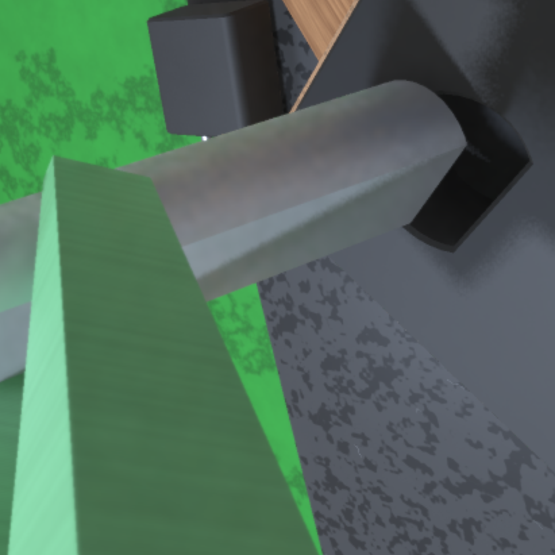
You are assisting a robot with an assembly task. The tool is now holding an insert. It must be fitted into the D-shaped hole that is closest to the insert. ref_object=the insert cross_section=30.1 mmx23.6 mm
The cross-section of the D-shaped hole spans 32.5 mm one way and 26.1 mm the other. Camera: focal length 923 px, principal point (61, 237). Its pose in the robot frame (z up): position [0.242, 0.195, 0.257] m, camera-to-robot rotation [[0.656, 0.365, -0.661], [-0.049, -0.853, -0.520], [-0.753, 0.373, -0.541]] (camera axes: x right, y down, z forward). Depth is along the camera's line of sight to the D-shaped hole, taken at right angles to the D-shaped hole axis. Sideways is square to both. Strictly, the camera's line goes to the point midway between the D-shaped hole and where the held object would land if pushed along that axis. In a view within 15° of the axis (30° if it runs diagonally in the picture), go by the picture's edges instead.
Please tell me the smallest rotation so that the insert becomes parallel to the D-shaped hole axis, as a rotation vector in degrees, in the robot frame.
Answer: [-2, 14, 0]
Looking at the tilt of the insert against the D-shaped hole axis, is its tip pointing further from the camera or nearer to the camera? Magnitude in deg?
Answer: 11° nearer
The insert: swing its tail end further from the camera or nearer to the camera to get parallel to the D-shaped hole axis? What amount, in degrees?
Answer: 11° nearer
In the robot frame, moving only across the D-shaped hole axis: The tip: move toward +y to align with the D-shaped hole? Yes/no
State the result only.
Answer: no
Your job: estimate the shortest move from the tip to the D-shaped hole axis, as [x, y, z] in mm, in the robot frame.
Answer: [6.0, -4.1, 0.0]
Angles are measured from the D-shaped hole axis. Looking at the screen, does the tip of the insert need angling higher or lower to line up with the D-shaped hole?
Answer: Higher
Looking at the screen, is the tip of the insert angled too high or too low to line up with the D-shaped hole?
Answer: Too low
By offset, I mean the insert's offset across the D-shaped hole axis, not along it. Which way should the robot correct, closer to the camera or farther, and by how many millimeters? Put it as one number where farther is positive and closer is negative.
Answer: -1.1 mm
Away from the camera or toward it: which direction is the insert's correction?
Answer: Toward the camera.
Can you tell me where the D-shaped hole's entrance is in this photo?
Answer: (448, 174)
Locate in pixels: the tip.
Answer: (413, 152)
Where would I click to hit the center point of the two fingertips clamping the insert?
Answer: (61, 251)
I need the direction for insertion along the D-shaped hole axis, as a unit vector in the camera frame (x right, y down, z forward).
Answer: [0.75, -0.37, 0.54]
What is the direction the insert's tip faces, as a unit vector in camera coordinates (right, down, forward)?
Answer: [0.89, -0.30, 0.34]
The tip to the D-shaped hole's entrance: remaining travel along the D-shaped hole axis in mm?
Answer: 3.7 mm
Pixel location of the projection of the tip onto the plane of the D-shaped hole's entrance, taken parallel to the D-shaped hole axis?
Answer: (423, 147)
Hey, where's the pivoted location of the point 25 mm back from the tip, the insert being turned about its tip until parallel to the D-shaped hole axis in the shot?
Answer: (340, 196)
